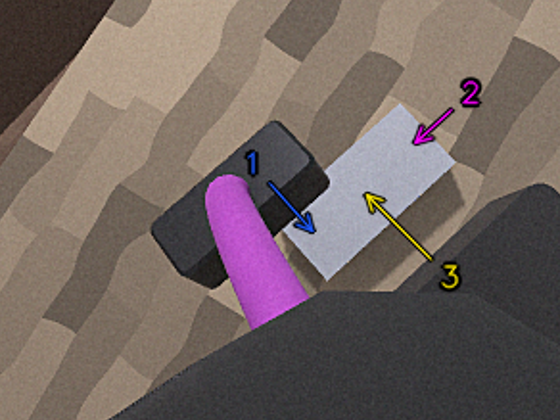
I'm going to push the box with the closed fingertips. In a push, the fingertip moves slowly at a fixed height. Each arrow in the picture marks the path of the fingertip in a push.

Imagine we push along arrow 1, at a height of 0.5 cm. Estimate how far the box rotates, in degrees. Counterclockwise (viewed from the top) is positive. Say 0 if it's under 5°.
19
